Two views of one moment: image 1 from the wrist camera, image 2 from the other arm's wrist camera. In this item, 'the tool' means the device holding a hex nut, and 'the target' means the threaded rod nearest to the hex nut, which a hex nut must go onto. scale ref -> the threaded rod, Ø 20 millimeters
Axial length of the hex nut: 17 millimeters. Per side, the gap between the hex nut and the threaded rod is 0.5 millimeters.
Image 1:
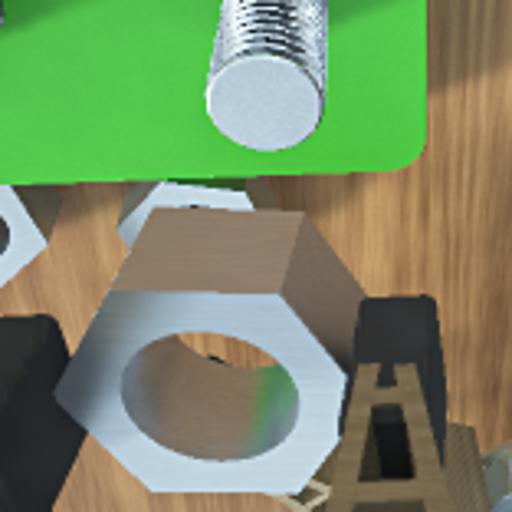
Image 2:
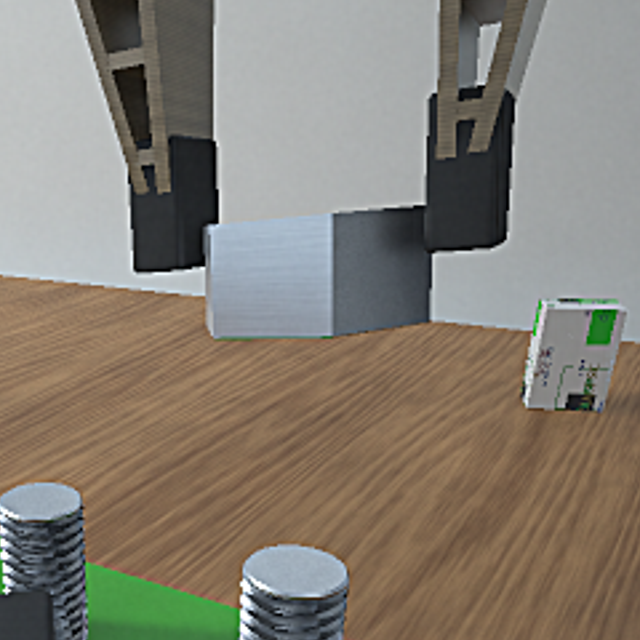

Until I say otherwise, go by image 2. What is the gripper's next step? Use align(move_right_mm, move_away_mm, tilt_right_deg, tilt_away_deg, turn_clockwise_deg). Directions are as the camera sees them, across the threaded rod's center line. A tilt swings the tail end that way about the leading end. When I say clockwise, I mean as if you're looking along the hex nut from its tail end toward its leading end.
align(1.1, 1.4, 5, -8, 0)
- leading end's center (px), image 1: (242, 308)
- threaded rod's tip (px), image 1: (265, 106)
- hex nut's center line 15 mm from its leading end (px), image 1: (215, 387)
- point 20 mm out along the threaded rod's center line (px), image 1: (258, 178)
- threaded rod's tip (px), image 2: (295, 568)
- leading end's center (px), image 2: (309, 325)
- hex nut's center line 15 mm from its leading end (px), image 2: (309, 229)
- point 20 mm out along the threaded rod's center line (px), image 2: (304, 470)
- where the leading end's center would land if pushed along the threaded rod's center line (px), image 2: (289, 571)
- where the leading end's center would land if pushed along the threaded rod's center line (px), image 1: (263, 114)
